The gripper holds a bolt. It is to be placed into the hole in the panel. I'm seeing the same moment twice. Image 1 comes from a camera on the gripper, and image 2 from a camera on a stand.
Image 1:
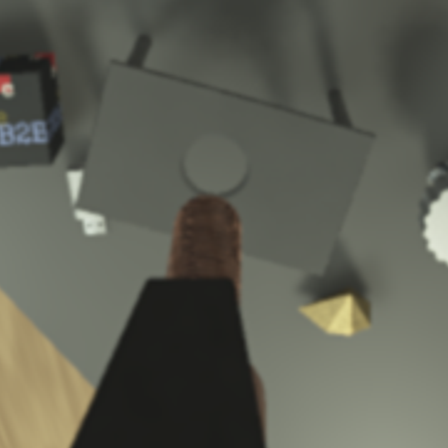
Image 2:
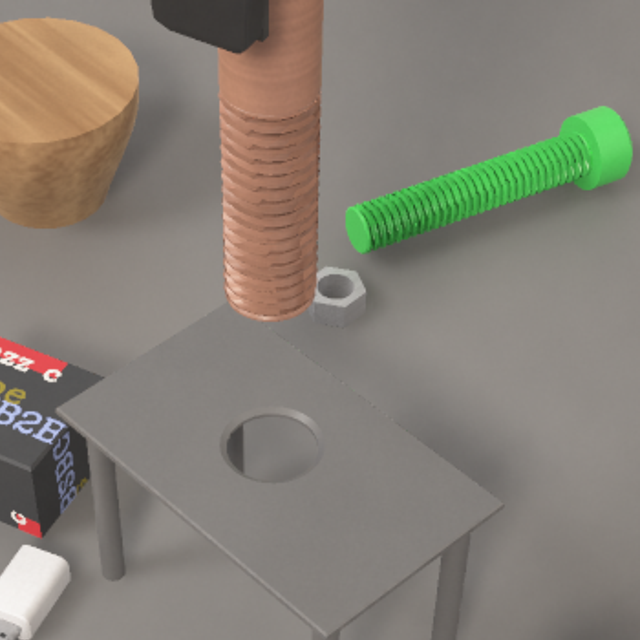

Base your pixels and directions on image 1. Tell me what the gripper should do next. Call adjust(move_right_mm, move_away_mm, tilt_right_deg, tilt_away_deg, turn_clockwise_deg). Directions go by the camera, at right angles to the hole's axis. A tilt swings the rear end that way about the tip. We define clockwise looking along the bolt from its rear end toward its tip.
adjust(0.5, 0.0, 0, 0, 0)
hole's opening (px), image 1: (215, 166)
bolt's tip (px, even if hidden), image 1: (208, 224)
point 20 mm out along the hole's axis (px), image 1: (213, 195)
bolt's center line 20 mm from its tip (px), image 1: (204, 263)
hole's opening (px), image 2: (272, 444)
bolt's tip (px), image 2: (270, 292)
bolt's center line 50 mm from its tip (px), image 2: (270, 34)
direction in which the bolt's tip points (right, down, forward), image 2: [0.00, 0.59, 0.80]
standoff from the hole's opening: 36.8 mm
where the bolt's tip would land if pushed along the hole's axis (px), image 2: (269, 442)
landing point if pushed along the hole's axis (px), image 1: (213, 166)
